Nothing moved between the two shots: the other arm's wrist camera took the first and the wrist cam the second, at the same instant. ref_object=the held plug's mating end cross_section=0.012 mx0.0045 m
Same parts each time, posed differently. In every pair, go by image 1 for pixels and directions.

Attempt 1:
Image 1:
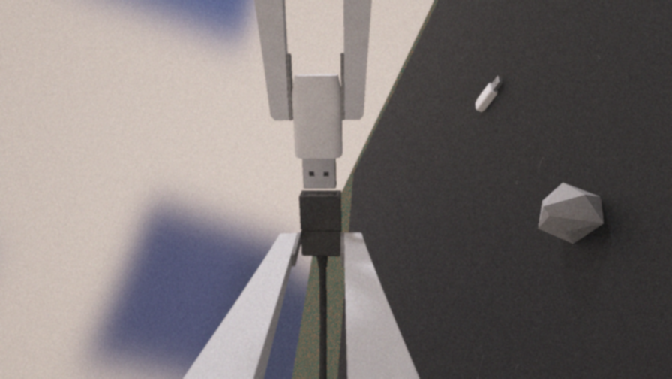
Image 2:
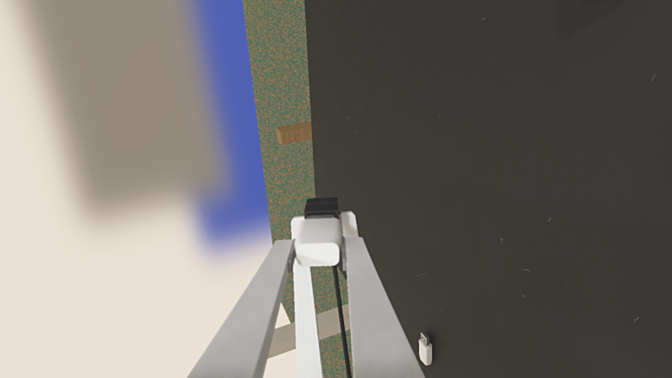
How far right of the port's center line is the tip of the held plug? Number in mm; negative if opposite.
0

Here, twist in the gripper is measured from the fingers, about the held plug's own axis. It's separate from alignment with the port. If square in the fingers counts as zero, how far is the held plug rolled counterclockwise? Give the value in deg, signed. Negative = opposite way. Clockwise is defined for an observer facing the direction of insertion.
0

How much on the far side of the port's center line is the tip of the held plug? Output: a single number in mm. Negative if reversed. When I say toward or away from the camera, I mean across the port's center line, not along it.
0

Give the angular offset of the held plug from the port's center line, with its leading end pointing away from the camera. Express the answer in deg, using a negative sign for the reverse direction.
0

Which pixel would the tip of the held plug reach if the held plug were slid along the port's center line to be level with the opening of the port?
(320, 193)

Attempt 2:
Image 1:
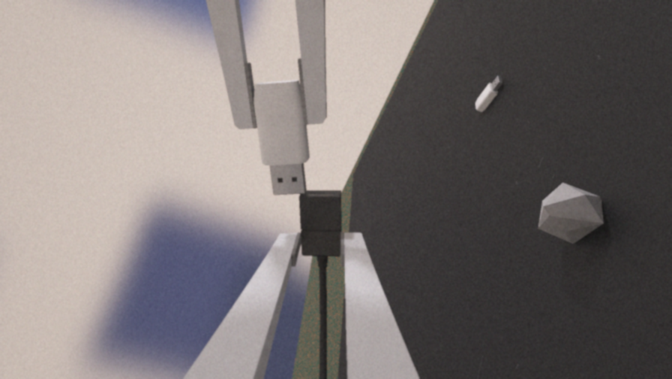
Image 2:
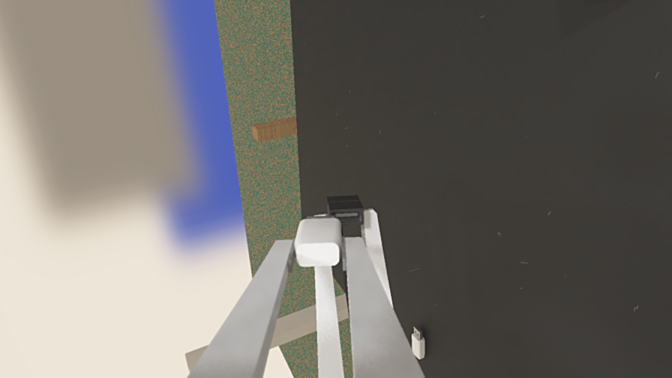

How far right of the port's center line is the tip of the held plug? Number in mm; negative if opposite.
-11

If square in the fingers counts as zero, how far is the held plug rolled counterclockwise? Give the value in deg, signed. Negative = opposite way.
0

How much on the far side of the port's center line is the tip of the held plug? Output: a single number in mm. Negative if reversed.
1

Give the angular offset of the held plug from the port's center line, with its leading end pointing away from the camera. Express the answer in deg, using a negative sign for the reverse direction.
-1

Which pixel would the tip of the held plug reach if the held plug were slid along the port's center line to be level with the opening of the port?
(290, 194)

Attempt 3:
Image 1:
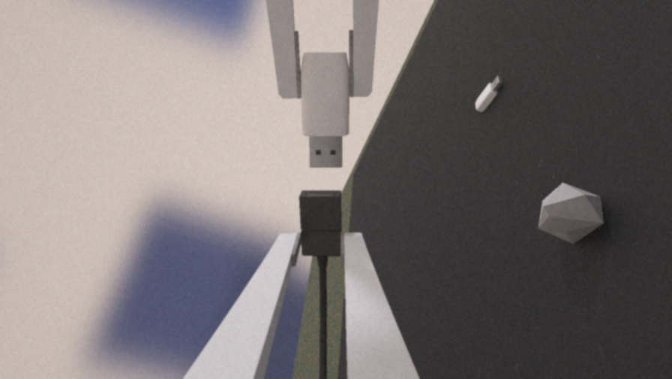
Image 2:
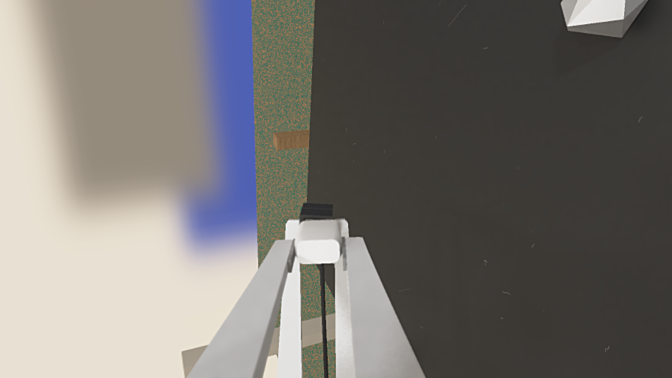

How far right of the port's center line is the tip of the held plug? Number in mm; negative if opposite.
2

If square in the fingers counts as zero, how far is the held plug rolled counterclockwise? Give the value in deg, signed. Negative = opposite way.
0

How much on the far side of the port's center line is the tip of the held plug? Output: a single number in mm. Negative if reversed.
2

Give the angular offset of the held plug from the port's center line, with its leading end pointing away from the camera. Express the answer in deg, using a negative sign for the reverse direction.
-3

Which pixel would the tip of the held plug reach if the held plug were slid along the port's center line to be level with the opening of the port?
(326, 191)

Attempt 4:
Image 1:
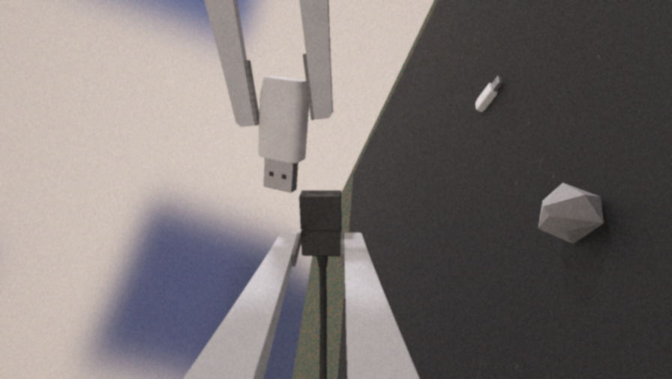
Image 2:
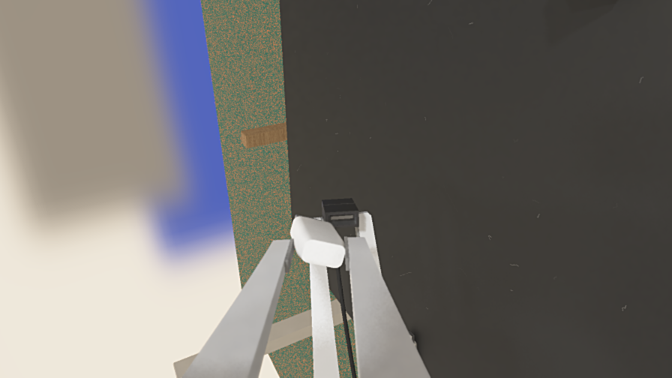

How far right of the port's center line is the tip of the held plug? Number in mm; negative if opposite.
-15

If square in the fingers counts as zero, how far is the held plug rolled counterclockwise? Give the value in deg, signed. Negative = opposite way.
-18

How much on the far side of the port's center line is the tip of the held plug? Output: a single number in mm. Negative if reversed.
3

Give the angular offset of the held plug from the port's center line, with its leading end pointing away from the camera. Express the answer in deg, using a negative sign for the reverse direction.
1

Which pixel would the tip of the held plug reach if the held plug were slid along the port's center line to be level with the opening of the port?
(280, 192)

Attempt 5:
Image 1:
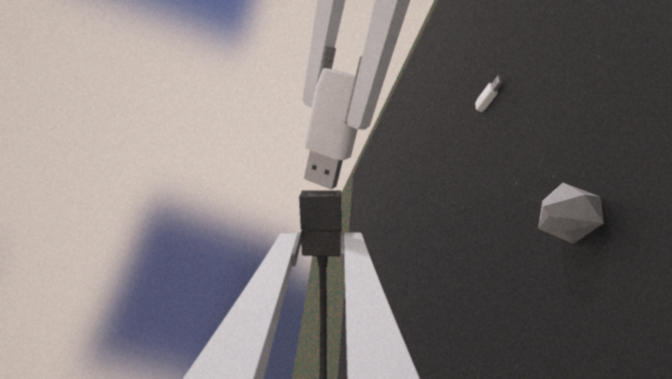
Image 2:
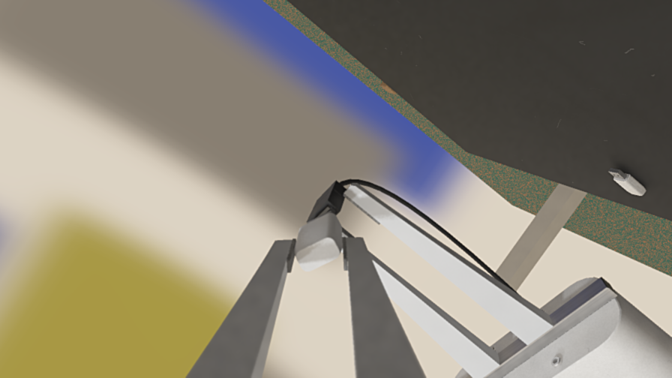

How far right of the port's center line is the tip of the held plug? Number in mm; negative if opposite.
0

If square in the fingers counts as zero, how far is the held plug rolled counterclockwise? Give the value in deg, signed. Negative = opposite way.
25

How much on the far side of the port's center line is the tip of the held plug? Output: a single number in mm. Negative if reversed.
0

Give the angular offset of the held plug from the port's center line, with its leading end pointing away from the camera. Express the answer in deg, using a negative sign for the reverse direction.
2

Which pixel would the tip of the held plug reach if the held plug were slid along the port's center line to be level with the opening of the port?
(320, 193)
